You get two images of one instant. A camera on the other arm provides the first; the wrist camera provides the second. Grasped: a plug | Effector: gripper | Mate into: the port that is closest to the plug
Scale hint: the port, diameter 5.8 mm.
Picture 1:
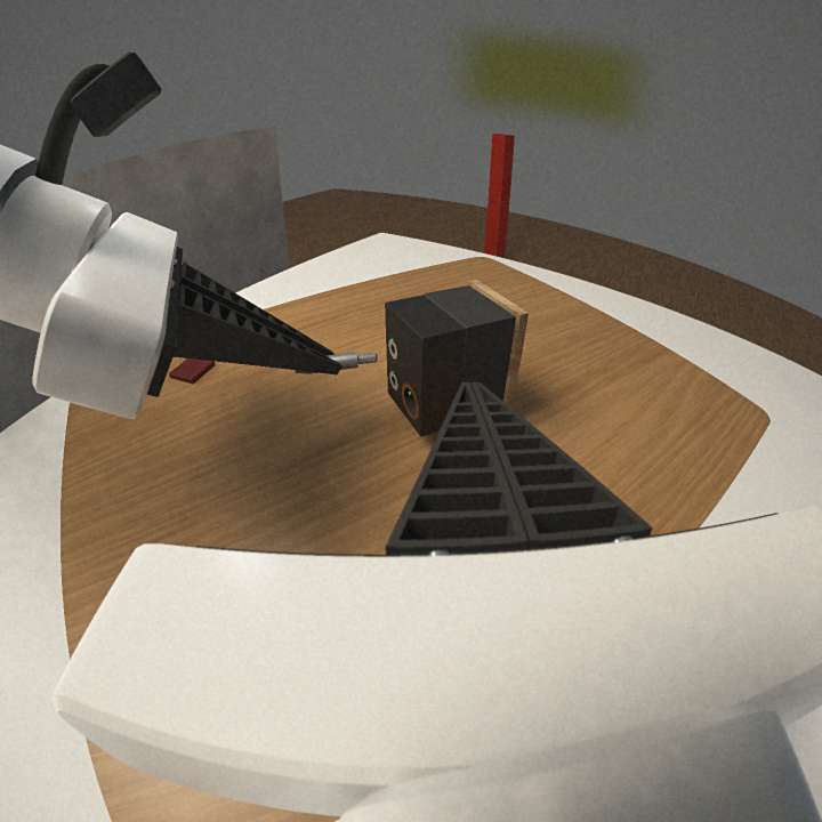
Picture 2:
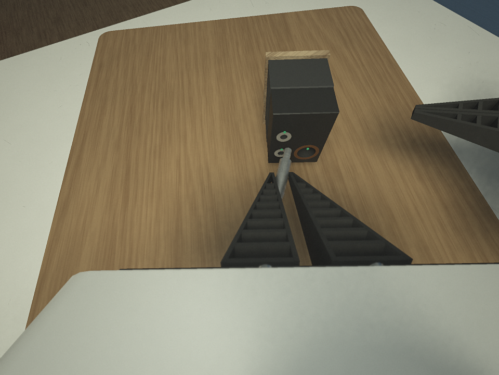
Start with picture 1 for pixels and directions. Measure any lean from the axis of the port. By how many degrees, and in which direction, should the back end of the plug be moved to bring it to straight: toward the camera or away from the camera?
14°, toward the camera
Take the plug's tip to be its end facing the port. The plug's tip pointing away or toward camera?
toward
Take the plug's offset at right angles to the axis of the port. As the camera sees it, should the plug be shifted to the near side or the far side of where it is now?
the far side
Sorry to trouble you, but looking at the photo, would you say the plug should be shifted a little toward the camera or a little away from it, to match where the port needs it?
away
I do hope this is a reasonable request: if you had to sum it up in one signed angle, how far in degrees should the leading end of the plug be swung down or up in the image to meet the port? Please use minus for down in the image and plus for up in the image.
+8°
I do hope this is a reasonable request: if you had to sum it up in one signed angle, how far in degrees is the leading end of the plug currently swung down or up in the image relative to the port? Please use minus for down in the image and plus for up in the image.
-8°
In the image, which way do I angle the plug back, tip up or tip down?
Tip up
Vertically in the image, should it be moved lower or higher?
Higher
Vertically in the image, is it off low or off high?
Low
